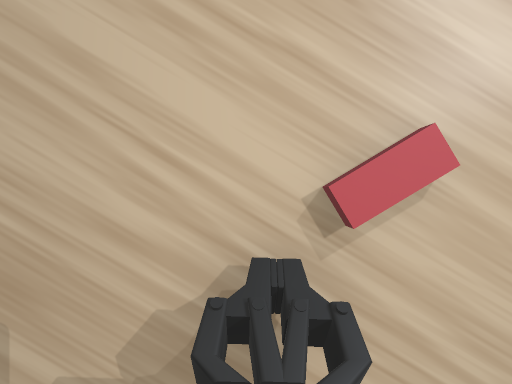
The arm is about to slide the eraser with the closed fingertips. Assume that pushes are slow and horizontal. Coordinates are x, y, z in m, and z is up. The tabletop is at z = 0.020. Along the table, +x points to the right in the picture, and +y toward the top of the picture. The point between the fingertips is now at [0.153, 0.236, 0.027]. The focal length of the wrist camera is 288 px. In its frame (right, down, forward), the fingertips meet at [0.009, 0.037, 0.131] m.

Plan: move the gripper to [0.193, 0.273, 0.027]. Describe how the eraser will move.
It slides along with almost no turn.

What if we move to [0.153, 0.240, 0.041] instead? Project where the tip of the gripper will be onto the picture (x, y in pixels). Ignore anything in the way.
[277, 272]

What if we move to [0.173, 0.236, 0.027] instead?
[319, 272]
